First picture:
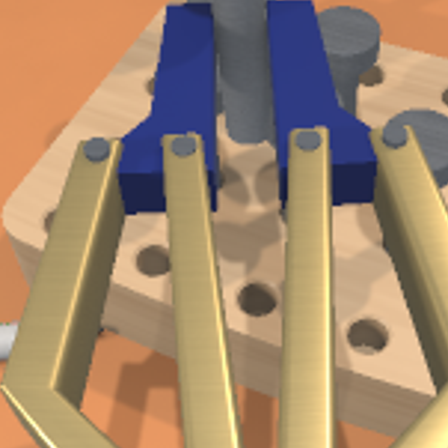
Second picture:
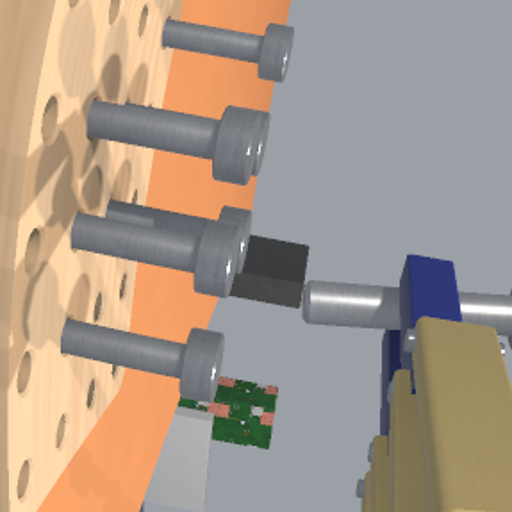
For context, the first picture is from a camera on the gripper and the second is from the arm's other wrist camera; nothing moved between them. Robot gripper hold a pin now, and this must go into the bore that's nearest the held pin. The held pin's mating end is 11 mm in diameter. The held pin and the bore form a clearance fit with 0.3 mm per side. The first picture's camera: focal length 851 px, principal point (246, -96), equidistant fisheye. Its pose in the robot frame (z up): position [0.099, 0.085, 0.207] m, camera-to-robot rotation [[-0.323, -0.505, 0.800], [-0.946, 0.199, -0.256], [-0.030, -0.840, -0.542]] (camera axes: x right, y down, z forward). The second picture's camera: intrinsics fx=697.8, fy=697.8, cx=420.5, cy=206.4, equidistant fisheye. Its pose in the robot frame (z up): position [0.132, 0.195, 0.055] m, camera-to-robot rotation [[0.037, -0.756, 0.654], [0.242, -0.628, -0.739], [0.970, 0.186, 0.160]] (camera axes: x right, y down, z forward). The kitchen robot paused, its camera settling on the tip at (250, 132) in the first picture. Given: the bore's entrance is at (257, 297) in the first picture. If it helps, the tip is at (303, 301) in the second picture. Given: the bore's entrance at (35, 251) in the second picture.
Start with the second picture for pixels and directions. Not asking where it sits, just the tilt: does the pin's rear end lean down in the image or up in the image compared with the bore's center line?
Up
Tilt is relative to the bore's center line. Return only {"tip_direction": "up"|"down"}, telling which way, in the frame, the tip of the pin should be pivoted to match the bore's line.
{"tip_direction": "up"}
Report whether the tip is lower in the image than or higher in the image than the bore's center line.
Higher
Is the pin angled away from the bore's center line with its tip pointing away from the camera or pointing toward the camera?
Toward
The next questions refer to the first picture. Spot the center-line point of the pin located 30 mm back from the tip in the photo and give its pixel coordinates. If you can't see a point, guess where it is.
(240, 27)
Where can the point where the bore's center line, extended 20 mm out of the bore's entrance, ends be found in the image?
(256, 260)
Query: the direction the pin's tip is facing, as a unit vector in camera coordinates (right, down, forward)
[0.07, 0.89, 0.46]
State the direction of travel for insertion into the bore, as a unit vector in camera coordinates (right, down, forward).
[0.03, 0.84, 0.54]
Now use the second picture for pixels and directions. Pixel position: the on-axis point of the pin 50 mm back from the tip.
(493, 314)
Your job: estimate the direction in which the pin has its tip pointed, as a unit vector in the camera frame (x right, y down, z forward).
[-0.97, -0.10, -0.22]
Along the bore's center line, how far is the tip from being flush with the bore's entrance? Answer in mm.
71.3 mm
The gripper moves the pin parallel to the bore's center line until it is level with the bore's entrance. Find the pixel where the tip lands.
(37, 247)
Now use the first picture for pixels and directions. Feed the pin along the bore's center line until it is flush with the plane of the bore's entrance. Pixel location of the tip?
(257, 292)
